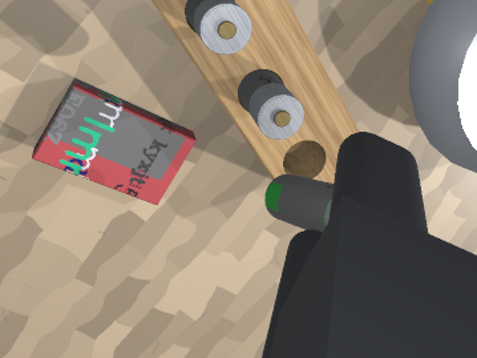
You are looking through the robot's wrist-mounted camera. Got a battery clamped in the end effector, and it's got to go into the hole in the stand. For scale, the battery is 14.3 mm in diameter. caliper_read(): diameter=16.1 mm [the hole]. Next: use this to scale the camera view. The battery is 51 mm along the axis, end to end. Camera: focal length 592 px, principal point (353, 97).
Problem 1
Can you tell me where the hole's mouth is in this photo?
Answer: (304, 161)
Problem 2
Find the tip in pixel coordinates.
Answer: (285, 196)
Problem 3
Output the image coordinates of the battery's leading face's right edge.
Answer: (305, 192)
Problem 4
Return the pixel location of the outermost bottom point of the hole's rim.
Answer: (305, 181)
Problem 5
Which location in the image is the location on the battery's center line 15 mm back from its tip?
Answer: (307, 203)
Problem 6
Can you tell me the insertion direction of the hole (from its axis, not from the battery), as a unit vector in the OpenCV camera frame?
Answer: [-0.37, -0.31, 0.87]
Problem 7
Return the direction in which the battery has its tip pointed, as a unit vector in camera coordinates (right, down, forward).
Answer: [-0.52, 0.02, 0.85]
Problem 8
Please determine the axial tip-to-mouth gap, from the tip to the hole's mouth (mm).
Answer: 24.7
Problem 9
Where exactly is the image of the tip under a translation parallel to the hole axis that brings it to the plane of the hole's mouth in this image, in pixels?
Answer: (266, 164)
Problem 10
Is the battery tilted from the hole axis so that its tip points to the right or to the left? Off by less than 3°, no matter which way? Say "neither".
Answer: Left
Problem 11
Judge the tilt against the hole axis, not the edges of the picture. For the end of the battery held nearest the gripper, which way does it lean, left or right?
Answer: right
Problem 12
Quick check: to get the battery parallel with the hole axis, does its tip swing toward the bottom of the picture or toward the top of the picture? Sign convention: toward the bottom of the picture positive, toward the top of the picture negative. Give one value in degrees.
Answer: -18
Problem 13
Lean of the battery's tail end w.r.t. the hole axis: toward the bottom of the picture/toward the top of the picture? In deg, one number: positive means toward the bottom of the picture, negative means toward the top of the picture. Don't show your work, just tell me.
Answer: -18
